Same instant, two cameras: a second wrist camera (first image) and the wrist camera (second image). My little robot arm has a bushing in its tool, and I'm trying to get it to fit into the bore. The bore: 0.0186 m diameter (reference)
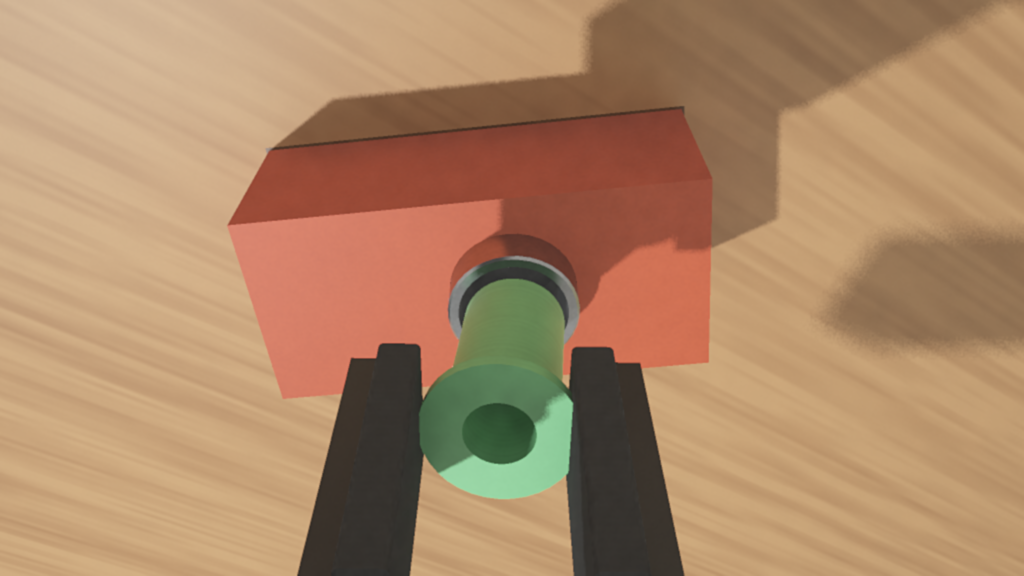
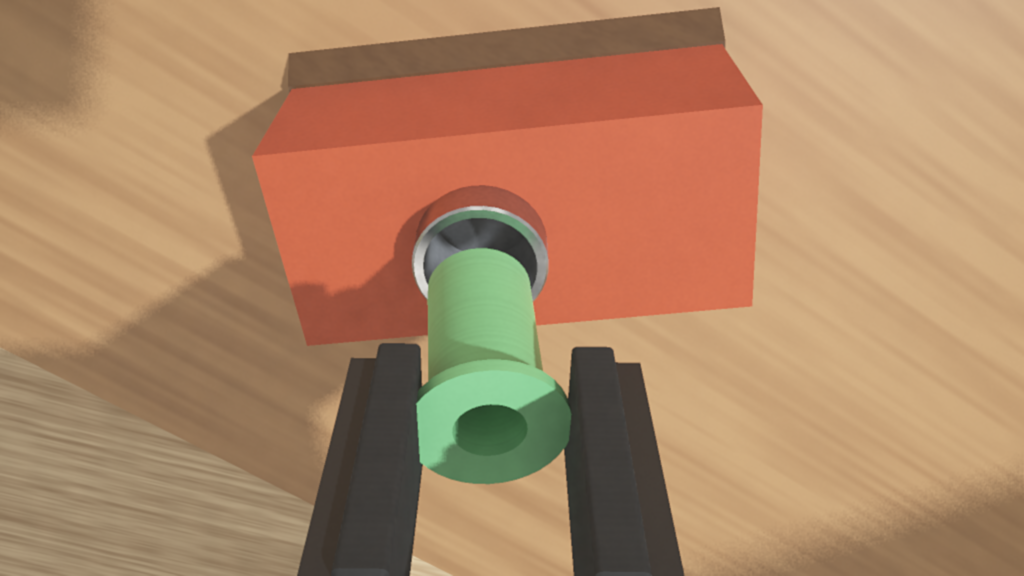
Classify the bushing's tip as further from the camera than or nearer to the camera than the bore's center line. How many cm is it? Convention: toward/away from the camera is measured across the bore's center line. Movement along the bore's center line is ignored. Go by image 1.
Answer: Nearer, 0.13 cm
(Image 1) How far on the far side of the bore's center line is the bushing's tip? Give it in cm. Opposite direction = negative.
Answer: -0.13
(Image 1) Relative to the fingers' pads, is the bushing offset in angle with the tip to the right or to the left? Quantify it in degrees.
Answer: Right, 4°
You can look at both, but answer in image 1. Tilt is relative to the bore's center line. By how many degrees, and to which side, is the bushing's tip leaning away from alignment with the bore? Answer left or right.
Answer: 4 degrees, right
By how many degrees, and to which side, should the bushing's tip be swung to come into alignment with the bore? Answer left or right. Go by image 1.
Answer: 4 degrees, left
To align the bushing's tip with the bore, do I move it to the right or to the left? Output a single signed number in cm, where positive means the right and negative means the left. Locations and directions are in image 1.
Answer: -0.01
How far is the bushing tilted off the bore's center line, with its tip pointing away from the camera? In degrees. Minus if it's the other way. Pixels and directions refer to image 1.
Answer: 6
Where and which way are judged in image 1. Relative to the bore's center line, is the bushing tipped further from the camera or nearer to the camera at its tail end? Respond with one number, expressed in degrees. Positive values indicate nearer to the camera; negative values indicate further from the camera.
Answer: 6
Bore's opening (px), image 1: [513, 314]
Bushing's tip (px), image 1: [514, 323]
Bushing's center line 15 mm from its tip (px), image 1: [507, 373]
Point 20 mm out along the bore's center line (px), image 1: [514, 390]
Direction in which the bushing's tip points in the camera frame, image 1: [0.07, -0.46, 0.89]
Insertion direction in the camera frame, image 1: [0.00, -0.54, 0.84]
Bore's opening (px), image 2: [480, 268]
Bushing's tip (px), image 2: [479, 289]
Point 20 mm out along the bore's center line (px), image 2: [476, 341]
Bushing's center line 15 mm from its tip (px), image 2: [484, 354]
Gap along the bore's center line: 0.45 cm
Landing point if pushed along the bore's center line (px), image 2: [479, 275]
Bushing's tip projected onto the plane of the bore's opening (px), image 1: [514, 307]
